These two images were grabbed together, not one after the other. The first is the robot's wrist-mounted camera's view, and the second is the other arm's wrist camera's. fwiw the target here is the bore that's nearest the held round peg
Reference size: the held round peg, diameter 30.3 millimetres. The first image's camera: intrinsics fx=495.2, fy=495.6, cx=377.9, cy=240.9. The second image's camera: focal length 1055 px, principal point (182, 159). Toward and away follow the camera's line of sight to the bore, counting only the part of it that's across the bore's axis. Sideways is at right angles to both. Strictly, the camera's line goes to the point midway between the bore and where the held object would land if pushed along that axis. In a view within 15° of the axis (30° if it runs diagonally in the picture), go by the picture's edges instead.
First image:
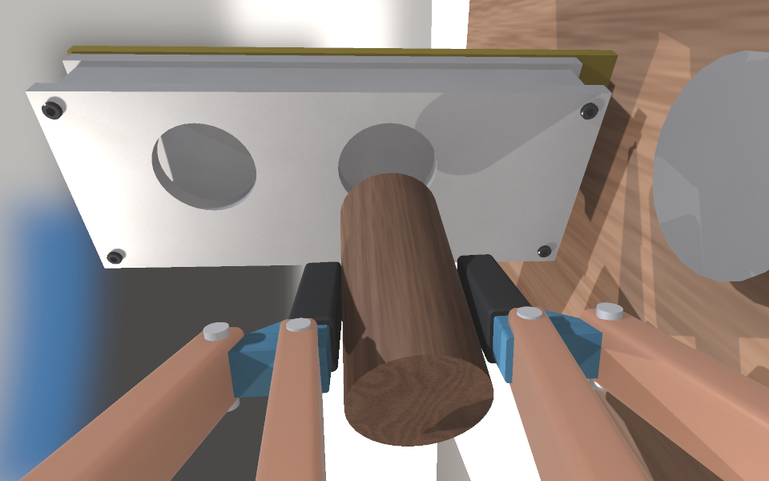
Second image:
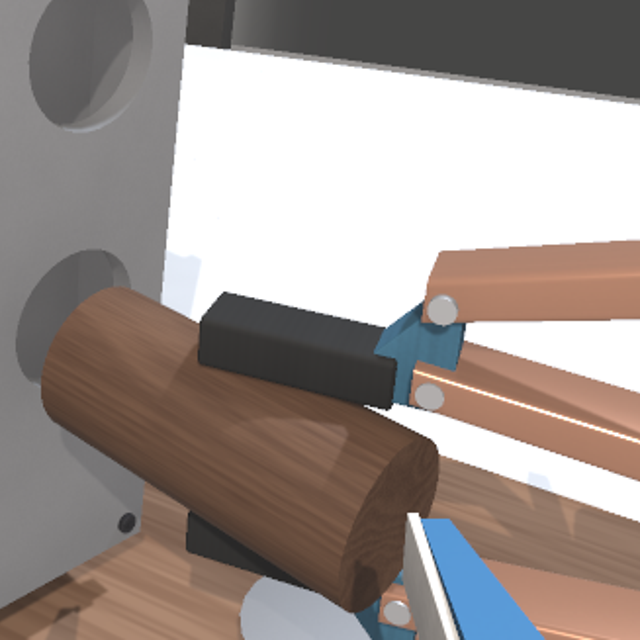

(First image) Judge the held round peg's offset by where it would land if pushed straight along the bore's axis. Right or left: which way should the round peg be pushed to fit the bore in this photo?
It should be pushed to the right.
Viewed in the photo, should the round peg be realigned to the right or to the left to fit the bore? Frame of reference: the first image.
Right
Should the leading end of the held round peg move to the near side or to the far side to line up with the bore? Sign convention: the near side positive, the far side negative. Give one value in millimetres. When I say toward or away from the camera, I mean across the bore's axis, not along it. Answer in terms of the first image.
+7
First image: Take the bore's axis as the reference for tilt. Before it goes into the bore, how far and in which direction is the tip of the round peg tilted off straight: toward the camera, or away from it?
3° away from the camera
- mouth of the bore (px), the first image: (387, 168)
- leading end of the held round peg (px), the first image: (389, 216)
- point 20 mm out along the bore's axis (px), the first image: (392, 204)
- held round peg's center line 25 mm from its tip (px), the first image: (397, 267)
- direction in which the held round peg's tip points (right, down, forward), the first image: [-0.07, -0.60, 0.80]
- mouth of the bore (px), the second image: (76, 320)
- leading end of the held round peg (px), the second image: (98, 357)
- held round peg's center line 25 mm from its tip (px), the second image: (191, 410)
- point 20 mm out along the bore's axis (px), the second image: (139, 356)
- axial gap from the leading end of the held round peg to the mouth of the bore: 16 mm
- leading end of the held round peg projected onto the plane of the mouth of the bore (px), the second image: (49, 327)
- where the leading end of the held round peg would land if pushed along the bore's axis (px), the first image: (385, 187)
